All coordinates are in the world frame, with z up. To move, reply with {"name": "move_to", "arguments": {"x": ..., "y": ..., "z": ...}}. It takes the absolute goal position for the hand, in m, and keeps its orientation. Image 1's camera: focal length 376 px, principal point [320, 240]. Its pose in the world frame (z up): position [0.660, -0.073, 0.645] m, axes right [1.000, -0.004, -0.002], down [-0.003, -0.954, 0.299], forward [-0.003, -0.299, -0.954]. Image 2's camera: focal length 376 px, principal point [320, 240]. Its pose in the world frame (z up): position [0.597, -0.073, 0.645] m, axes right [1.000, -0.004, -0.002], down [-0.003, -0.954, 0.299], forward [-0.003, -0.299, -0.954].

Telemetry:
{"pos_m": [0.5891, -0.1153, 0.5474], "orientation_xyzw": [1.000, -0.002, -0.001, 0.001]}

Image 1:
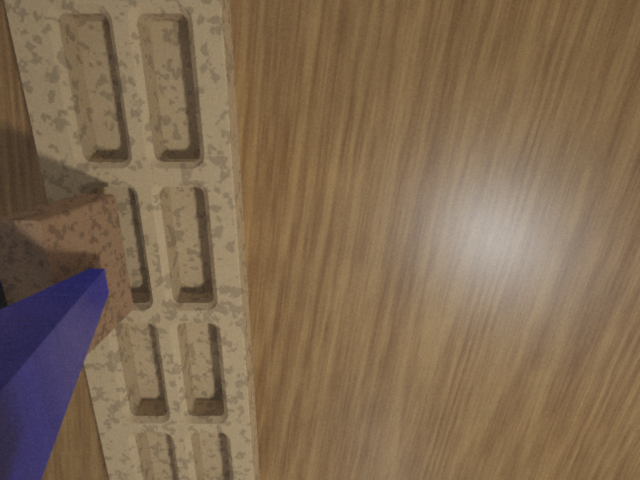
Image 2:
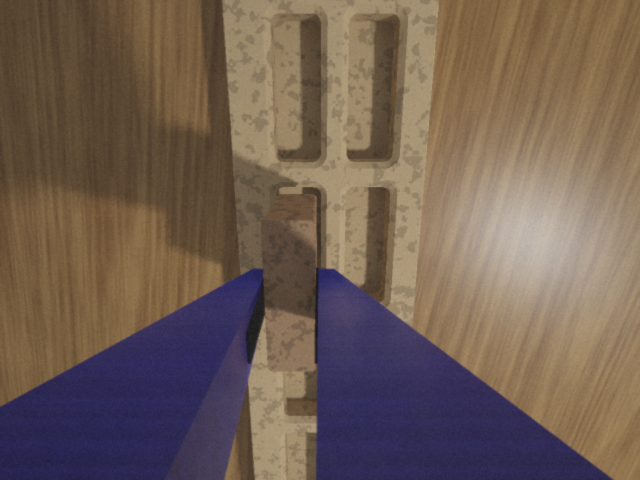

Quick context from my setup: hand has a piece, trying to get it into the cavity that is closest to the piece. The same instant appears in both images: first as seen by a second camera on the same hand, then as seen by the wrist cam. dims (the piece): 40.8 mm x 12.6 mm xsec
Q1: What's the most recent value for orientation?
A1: [1.000, -0.002, -0.001, 0.001]
